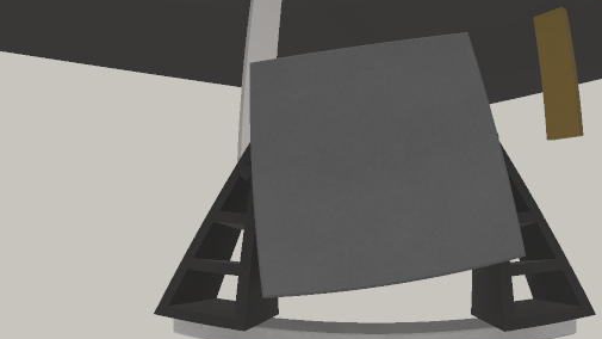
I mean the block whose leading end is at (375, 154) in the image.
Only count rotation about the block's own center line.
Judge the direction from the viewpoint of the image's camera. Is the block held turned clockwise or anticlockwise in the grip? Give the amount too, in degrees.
8.6° anticlockwise

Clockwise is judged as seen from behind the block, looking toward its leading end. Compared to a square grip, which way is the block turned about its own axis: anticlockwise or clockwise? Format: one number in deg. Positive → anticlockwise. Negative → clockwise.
-8.6

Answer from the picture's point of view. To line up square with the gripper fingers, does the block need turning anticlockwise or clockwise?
clockwise
